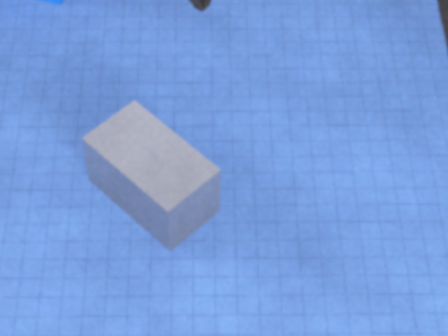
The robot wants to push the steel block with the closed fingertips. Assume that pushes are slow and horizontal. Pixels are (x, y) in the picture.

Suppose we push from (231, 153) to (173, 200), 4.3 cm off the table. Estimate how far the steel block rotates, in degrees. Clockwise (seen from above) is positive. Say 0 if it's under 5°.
39

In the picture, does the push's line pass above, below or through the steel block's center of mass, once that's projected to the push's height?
Below it

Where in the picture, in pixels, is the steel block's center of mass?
(152, 175)

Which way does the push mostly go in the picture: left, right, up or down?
left
